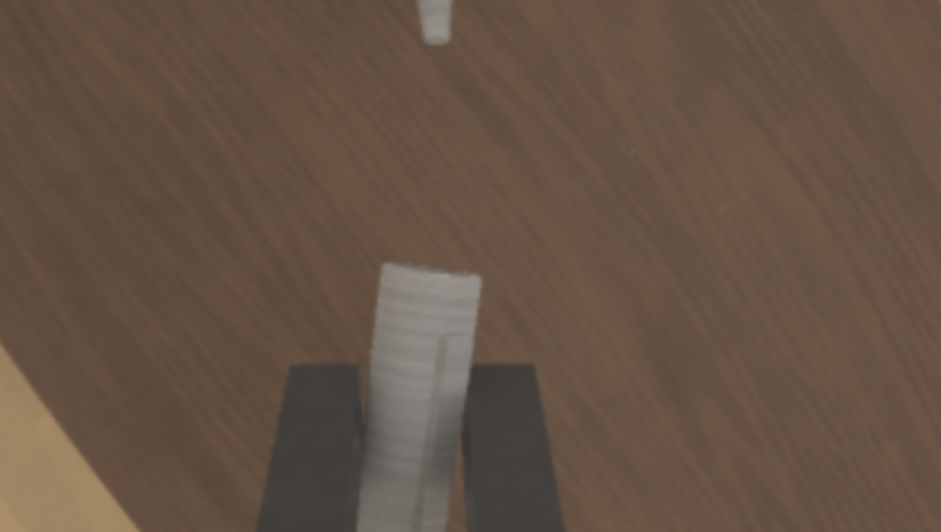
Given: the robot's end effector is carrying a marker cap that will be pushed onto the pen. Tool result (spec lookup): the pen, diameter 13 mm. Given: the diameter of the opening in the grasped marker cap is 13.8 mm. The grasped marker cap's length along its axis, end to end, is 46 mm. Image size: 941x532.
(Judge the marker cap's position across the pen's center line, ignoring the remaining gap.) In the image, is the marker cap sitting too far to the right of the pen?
No
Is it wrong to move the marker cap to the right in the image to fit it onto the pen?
No
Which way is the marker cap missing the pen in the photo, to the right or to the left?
It's missing it to the left.
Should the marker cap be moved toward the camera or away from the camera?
toward the camera
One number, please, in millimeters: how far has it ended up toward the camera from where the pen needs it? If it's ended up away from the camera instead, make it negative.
-8.2 mm
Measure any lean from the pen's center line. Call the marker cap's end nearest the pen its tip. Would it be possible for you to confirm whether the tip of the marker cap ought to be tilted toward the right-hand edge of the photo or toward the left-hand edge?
It ought to be tilted toward the left-hand edge.
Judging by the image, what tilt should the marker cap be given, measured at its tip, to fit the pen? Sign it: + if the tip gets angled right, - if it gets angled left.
-9°
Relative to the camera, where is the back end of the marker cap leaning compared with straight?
Away from the camera
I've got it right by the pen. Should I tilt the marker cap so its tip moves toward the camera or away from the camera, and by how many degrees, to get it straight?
Tip away from the camera, 9°
